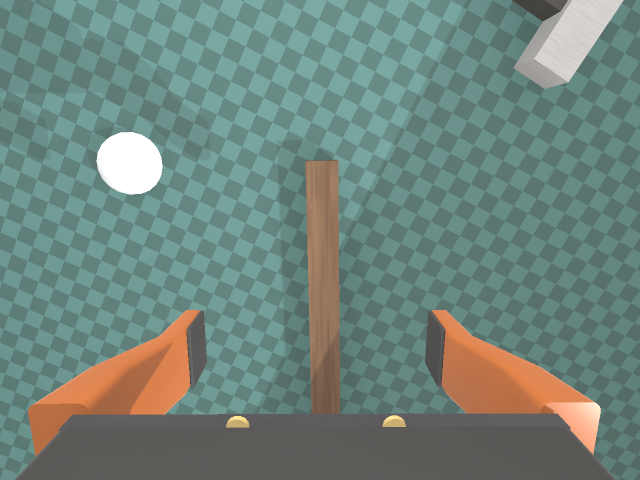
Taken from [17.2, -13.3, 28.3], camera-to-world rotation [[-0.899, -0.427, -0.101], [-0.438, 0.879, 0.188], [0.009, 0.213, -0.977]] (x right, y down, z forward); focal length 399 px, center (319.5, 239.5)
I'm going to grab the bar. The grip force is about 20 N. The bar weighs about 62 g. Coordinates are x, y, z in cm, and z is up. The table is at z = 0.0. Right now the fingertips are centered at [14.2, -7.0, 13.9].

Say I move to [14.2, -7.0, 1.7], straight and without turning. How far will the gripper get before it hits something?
All the way

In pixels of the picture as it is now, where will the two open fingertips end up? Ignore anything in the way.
[253, 257] and [378, 257]

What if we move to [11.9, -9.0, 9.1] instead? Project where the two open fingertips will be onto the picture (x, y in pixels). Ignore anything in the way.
[289, 279] and [459, 279]

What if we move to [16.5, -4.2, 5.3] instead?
[190, 296] and [332, 296]

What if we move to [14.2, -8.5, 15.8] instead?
[207, 326] and [463, 325]

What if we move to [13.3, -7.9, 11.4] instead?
[246, 301] and [438, 301]

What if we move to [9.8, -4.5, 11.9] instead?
[283, 401] and [470, 400]

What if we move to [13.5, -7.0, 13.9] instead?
[222, 344] and [441, 343]
